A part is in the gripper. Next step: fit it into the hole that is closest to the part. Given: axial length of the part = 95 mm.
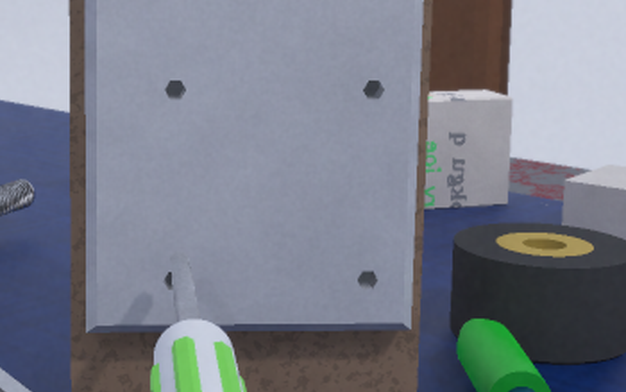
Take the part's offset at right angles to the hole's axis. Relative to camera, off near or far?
Near

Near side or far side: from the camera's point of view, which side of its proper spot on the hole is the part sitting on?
Near side

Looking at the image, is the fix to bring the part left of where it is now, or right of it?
The fix is to bring it left.

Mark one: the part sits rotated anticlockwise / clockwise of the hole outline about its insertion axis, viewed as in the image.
clockwise

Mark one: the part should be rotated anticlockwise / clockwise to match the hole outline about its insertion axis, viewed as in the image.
anticlockwise
